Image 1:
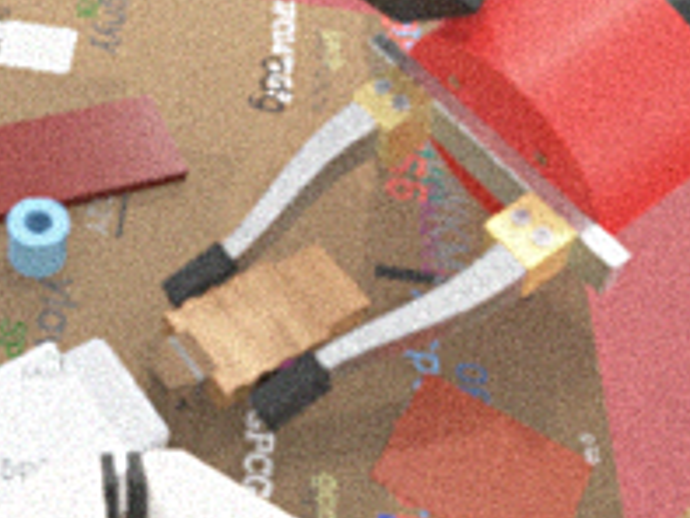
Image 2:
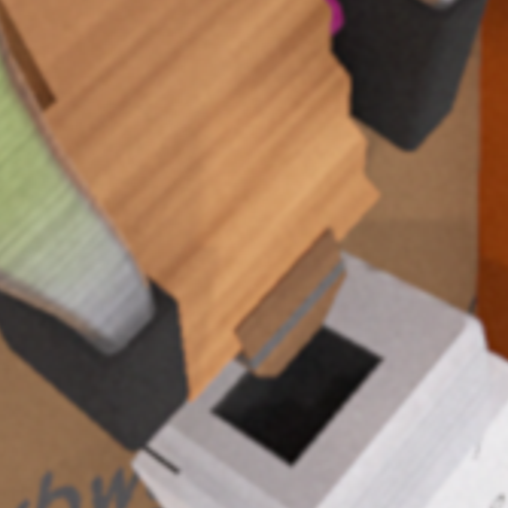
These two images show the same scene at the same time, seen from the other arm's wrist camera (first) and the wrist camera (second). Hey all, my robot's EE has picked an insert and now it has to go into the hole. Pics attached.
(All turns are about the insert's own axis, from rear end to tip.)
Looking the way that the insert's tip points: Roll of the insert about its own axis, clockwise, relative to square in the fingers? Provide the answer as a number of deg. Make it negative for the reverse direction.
0
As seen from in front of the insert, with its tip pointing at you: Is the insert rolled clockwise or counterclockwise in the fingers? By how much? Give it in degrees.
0°
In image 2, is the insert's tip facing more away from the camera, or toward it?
away
